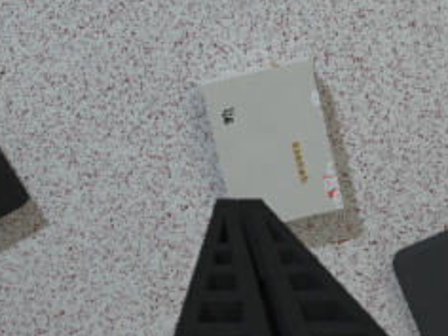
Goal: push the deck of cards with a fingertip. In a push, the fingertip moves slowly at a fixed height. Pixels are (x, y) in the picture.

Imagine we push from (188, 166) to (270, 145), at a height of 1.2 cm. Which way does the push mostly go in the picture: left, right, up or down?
right

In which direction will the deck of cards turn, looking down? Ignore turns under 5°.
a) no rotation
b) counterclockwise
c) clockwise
a
